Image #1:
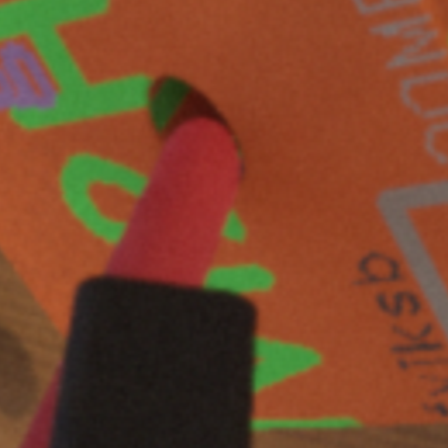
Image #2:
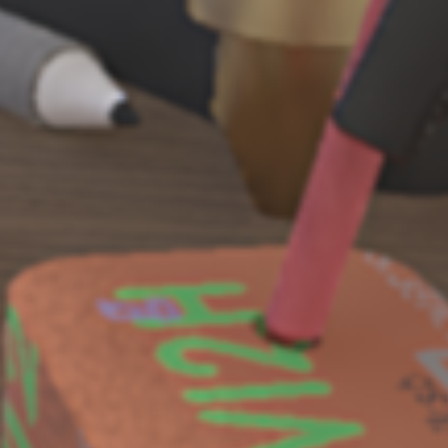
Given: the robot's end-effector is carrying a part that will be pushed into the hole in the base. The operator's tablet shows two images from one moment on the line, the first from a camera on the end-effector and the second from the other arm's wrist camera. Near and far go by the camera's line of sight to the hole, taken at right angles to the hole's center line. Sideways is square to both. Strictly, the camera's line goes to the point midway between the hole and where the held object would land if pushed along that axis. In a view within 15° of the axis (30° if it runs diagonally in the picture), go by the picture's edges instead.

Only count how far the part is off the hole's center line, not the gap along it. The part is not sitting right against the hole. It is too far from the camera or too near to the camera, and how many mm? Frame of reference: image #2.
Too near to the camera, by 3 mm.
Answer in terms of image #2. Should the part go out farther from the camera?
Yes
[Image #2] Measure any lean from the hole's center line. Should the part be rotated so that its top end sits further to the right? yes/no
no
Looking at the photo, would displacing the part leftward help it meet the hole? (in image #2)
Yes
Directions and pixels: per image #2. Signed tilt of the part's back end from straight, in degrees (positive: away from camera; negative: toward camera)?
+10°
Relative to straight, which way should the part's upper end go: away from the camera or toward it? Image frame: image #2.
Its upper end should go toward the camera.
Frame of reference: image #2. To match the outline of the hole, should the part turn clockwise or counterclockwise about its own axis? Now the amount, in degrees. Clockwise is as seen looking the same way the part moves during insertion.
Counterclockwise, 37°
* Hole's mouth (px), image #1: [193, 135]
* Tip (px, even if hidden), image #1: [199, 173]
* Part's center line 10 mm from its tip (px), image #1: [166, 250]
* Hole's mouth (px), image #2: [285, 331]
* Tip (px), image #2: [292, 330]
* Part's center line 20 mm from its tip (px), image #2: [352, 150]
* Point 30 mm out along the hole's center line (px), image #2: [313, 57]
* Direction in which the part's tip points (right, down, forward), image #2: [-0.28, 0.92, 0.27]
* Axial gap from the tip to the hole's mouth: 1 mm
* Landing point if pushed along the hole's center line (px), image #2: [291, 341]
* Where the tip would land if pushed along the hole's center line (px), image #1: [205, 163]
